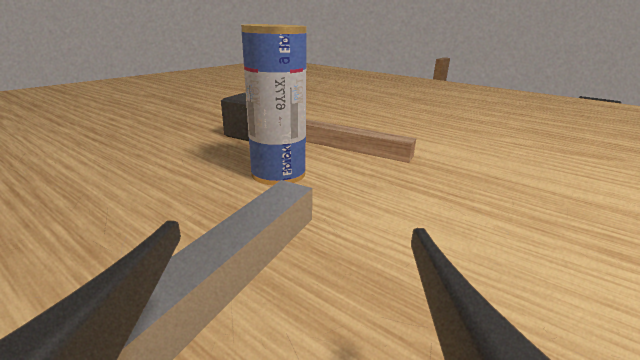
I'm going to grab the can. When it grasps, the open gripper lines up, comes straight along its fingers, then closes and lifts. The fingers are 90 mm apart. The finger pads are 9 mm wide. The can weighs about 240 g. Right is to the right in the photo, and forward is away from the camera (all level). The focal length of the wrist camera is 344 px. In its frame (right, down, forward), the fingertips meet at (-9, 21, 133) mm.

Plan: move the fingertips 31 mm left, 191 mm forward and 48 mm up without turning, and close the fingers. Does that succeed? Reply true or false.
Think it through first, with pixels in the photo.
Open fingertips: (218, 49) and (327, 52)
Their height above the table: 115 mm
Way in: clear.
The fingers overlap it by 20 mm from their tips.
Width at the pads: 50 mm
Once gripped, the pads press on it about 15° from head-on.
Weight: about 240 g
Center of mass: (276, 106)
The pads can hold that.
Answer: true

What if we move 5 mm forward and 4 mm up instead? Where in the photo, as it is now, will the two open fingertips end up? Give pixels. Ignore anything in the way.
(182, 214) and (410, 221)

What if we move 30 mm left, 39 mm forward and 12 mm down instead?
(152, 204) and (330, 209)

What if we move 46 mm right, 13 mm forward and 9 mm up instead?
(300, 196) and (518, 203)

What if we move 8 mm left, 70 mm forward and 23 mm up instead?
(206, 121) and (371, 125)

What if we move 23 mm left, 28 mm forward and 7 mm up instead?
(148, 180) and (347, 185)

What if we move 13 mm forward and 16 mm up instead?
(185, 177) and (409, 183)

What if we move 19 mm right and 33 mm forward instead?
(245, 191) and (435, 197)
